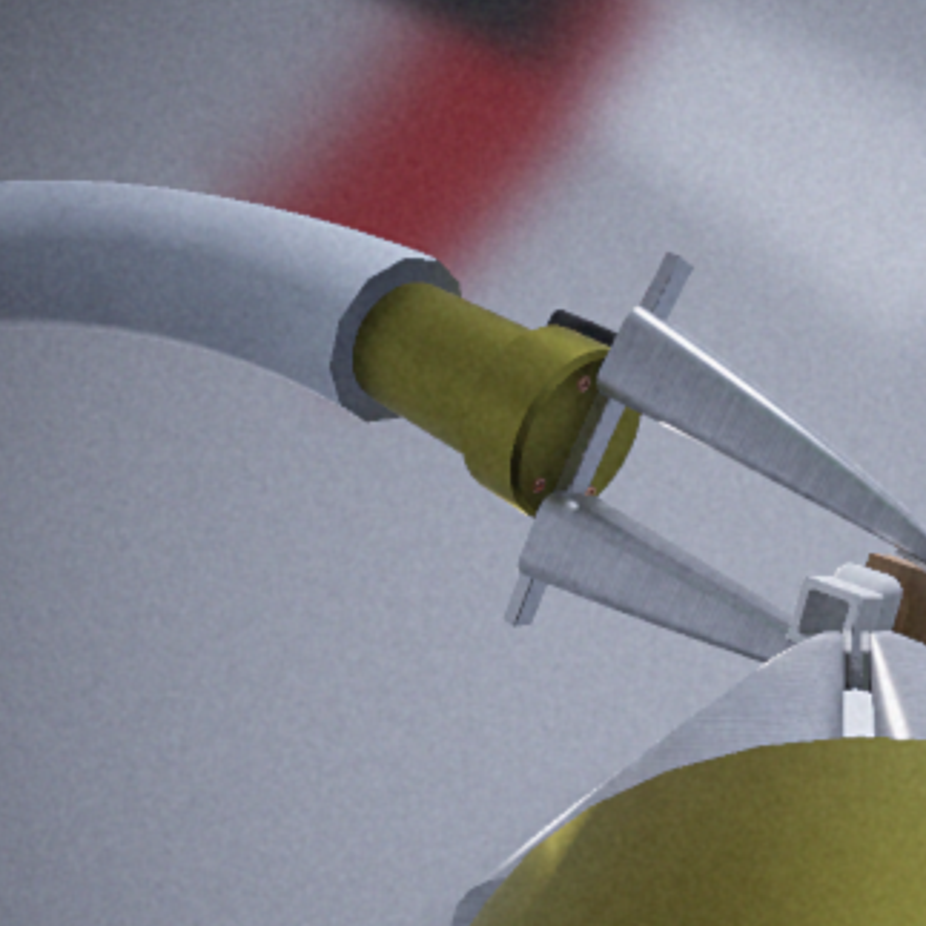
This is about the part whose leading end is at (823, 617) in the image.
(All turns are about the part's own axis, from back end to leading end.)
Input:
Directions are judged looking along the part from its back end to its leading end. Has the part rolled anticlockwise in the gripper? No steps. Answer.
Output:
no
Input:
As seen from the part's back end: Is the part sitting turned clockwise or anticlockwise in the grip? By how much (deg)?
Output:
10° clockwise
